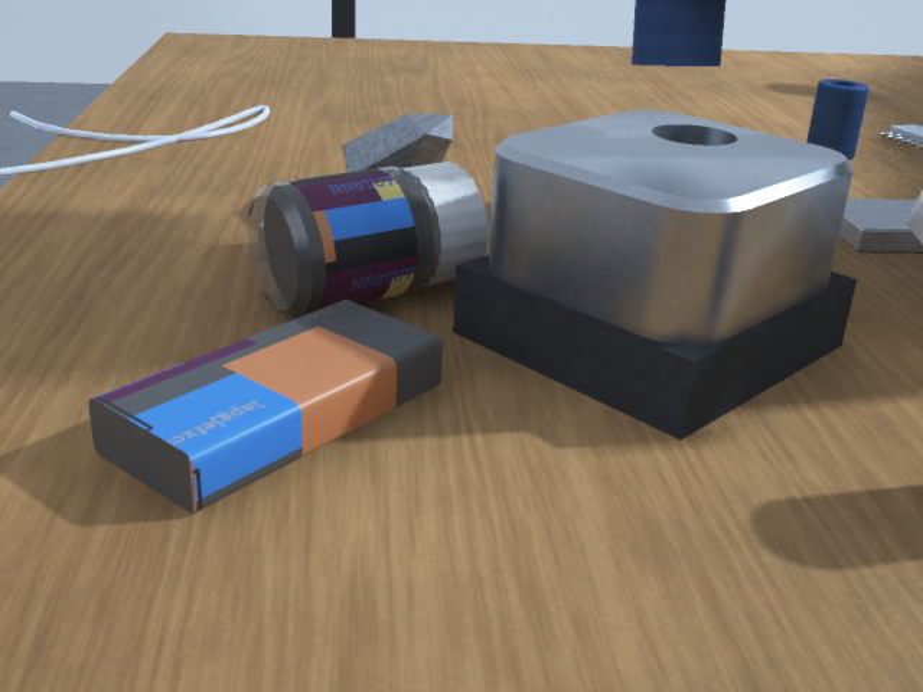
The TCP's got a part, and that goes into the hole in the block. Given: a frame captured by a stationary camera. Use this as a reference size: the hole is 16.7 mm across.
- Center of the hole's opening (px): (694, 134)
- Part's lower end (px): (675, 65)
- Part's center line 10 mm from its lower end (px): (679, 9)
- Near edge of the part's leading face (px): (674, 66)
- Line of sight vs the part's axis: 89 deg
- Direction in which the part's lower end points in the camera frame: [-0.01, 0.96, 0.29]
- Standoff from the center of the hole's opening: 13.2 mm
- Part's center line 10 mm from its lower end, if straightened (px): (683, 10)
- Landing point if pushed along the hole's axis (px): (666, 135)
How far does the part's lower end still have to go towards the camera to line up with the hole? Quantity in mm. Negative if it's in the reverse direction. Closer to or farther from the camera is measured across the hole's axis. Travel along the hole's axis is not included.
-2.7
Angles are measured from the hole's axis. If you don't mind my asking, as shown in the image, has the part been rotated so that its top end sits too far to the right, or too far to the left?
Its top end sits 4° too far to the left.
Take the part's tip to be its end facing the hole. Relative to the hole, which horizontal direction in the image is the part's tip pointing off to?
Right
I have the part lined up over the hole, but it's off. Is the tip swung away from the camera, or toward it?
Toward the camera.
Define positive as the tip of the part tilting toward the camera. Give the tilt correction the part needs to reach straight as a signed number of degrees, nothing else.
-8
